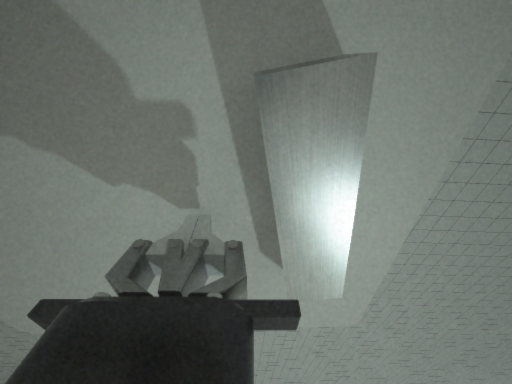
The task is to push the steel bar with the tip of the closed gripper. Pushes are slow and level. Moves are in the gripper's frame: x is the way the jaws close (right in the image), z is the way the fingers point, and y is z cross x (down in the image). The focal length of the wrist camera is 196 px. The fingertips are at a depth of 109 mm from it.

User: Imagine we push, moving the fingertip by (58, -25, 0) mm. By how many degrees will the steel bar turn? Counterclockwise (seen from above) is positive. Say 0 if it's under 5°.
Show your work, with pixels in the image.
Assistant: The push goes from (201, 224) to (313, 189).
In the image, it goes mostly right.
The center of mass is at (308, 211).
The push's line passes above the center of mass.
Pushing right, above the center of mass, turns it clockwise.
Answer: -22

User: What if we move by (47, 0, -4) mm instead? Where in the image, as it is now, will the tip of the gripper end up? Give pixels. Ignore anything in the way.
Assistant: (286, 230)

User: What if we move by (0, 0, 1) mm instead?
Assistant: (201, 223)

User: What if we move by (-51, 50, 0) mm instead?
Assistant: (136, 277)
